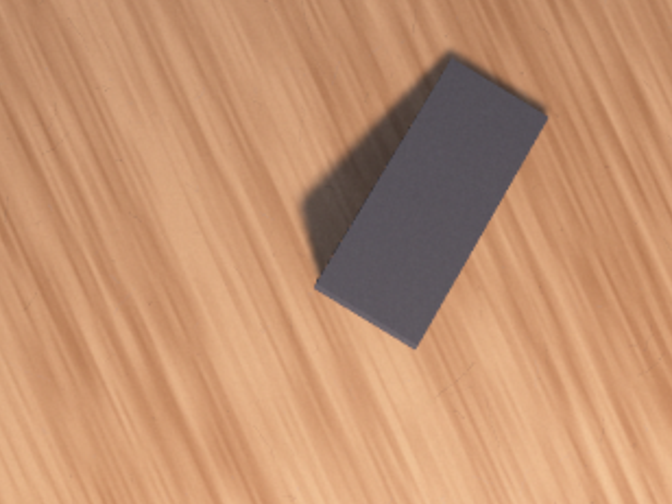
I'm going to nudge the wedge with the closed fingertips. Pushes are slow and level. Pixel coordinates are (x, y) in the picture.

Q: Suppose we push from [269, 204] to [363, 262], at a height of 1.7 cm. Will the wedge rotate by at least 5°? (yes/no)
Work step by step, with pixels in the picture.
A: In the picture, it goes mostly right.
The center of mass is at [415, 228].
The push's line passes below the center of mass.
Pushing right, below the center of mass, turns it counterclockwise.
Answer: yes
